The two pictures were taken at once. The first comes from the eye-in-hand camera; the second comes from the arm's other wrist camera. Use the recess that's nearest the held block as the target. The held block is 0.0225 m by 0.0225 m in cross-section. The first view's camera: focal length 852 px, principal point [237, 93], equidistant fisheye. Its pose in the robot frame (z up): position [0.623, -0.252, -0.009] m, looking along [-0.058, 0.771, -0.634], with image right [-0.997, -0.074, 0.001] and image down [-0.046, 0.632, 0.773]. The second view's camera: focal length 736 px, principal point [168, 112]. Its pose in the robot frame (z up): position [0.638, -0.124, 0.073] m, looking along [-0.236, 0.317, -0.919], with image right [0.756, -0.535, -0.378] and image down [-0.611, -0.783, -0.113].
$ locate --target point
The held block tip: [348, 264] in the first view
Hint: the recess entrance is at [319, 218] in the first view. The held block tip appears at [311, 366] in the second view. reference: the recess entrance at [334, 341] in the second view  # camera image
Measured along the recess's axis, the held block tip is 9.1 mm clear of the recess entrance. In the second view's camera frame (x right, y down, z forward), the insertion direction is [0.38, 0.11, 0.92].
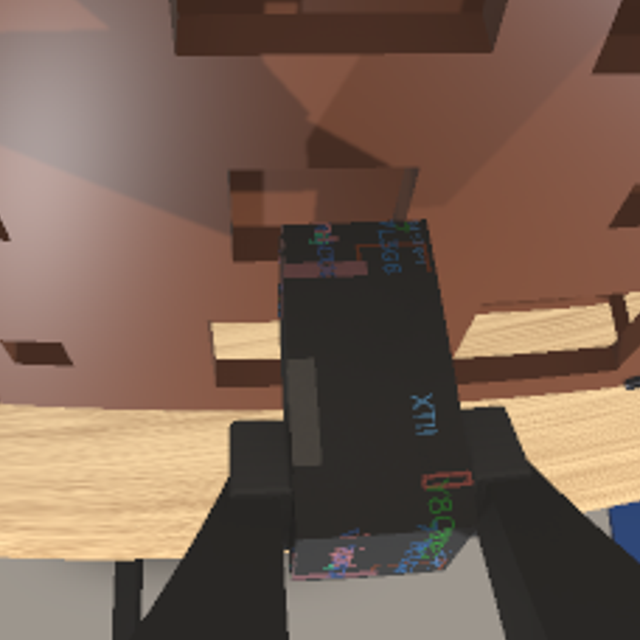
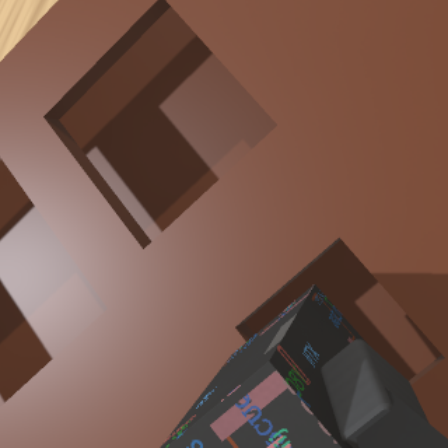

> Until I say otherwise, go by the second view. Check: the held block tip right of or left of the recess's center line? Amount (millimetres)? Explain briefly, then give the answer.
Tip at [311, 366], recess at [334, 341]
Gap along the axis ≈ 9.1 mm
Pushed straight in, it lands at [320, 357]
Its miss has a component of 14.2 px left
Scale that way ≈ 4.95 px/mm
Offset = 14.2 / 4.95 = 2.9 mm
Answer: Left, 2.9 mm
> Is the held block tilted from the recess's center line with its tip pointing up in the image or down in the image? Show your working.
Tip at [311, 366]
30 mm back along its center line: [287, 427]
If it were straight, that would be at [273, 405]
The difference has a component of 20.4 px down in the image
At about 6.74 px/mm, that's 20.4 / 6.74 = 3.0 mm
Its back end leans asin(3.0 / 30) = 6° that way, so its tip points up in the image
Answer: Up
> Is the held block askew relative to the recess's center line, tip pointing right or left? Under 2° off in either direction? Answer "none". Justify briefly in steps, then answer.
Tip at [311, 366]
30 mm back along its center line: [287, 427]
If it were straight, that would be at [273, 405]
The difference has a component of 13.2 px right
At about 6.39 px/mm, that's 13.2 / 6.39 = 2.1 mm
Its back end leans asin(2.1 / 30) = 4° that way, so its tip points left
Answer: Left
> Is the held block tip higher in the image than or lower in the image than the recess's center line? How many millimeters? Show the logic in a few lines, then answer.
Tip at [311, 366], recess at [334, 341]
Gap along the axis ≈ 9.1 mm
Pushed straight in, it lands at [320, 357]
Its miss has a component of 16.1 px down in the image
Scale that way ≈ 5.06 px/mm
Offset = 16.1 / 5.06 = 3.2 mm
Answer: Lower, 3.2 mm
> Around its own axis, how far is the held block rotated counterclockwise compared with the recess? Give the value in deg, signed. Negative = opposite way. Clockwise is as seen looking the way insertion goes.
0
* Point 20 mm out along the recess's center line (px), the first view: [325, 328]
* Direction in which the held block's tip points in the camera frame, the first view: [-0.01, -0.69, 0.72]
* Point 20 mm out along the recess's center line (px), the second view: [315, 361]
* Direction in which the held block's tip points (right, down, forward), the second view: [0.31, 0.01, 0.95]
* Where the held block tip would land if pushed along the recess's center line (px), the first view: [344, 216]
